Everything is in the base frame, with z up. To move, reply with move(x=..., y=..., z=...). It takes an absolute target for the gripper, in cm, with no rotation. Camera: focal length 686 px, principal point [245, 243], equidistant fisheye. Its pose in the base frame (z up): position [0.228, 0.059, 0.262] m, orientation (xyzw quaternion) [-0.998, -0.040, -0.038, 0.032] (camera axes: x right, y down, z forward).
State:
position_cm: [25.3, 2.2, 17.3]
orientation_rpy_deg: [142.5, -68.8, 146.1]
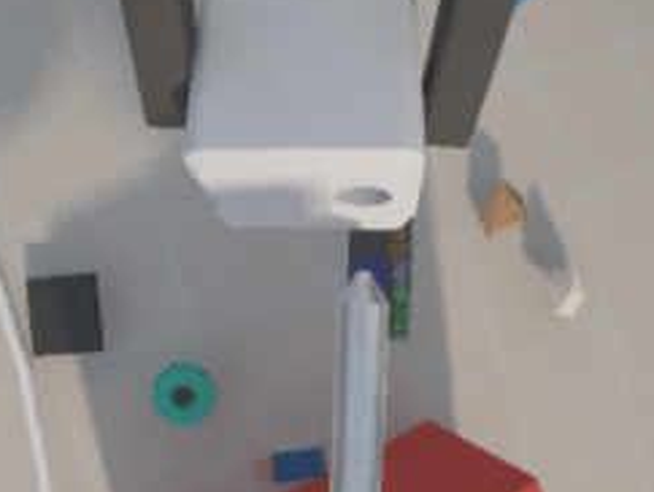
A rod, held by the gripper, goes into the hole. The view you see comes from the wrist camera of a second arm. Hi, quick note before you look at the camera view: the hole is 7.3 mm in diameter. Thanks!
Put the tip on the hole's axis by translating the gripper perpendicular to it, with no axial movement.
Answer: move(x=25.1, y=2.3, z=18.0)
